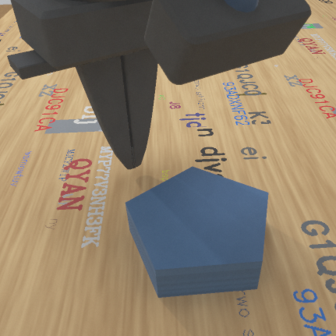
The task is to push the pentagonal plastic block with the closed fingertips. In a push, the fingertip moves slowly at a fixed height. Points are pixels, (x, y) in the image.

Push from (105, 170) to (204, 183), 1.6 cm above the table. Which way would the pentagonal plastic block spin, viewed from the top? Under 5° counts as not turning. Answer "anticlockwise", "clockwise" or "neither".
clockwise
